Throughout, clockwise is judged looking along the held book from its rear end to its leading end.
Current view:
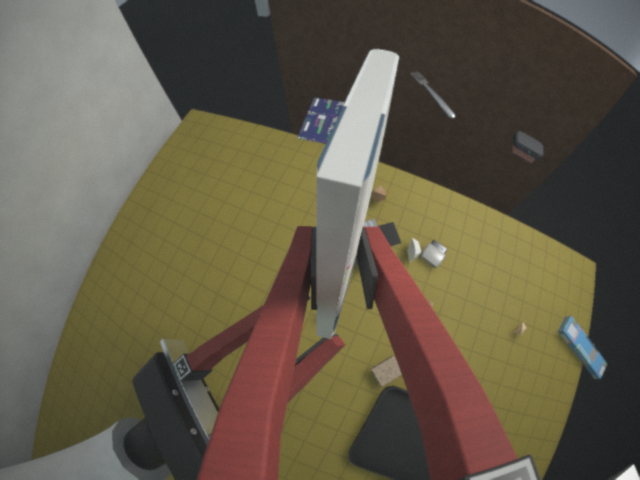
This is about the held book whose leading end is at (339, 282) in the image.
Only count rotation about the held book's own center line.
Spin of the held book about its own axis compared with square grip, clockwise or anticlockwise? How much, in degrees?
17° clockwise
